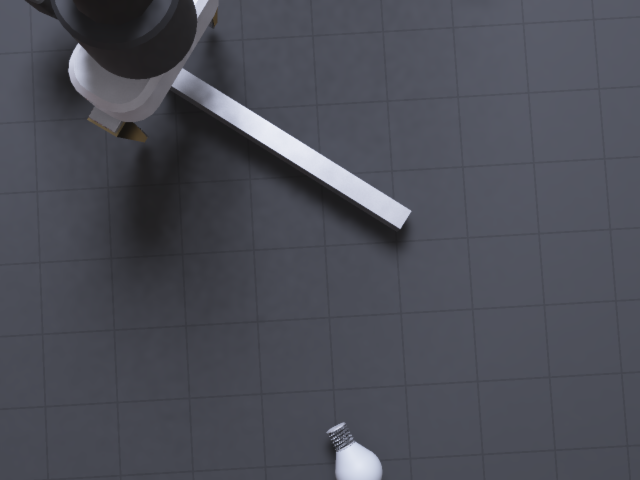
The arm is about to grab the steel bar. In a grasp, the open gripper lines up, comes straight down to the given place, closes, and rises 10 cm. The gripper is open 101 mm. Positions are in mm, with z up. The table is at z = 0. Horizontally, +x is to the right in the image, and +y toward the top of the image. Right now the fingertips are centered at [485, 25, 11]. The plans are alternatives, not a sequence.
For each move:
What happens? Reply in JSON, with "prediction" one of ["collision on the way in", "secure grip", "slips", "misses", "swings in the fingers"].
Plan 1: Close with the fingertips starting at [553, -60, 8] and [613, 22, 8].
{"prediction": "secure grip"}
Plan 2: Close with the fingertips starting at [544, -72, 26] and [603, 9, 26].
{"prediction": "secure grip"}
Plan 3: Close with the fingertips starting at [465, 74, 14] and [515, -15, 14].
{"prediction": "slips"}
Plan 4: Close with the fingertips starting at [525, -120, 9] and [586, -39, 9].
{"prediction": "collision on the way in"}
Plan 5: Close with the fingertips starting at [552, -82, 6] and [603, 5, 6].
{"prediction": "secure grip"}
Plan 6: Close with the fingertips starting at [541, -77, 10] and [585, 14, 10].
{"prediction": "secure grip"}
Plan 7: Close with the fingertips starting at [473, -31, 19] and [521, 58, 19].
{"prediction": "swings in the fingers"}
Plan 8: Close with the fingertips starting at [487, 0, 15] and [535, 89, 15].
{"prediction": "swings in the fingers"}
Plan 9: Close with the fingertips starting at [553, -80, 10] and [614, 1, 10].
{"prediction": "secure grip"}
